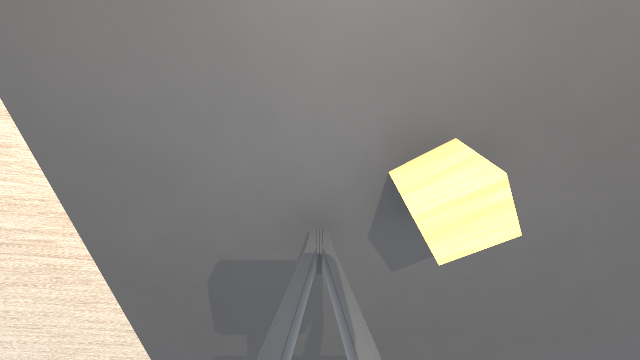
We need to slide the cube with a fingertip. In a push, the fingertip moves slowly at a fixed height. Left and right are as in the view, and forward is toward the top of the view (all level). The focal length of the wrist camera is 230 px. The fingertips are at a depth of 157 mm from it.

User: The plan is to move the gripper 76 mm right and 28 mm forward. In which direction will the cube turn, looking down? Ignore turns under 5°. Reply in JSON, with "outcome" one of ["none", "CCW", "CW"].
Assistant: {"outcome": "CCW"}

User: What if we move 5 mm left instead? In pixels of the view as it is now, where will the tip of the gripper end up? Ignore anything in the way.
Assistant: (311, 238)

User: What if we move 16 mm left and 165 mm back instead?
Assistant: (304, 354)

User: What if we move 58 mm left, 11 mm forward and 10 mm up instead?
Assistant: (225, 237)
